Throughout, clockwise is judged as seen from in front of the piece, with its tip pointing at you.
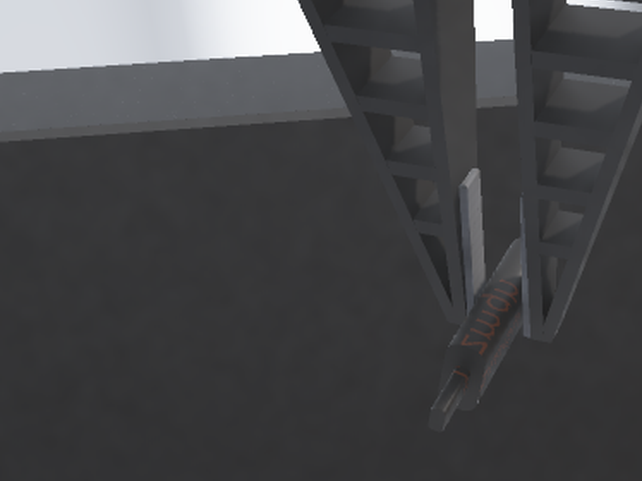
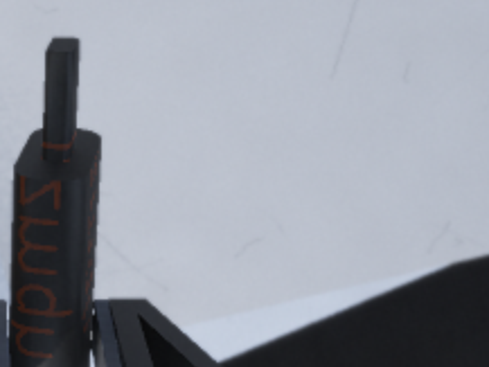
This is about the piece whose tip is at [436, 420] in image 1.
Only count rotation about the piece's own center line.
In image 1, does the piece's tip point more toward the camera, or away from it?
toward
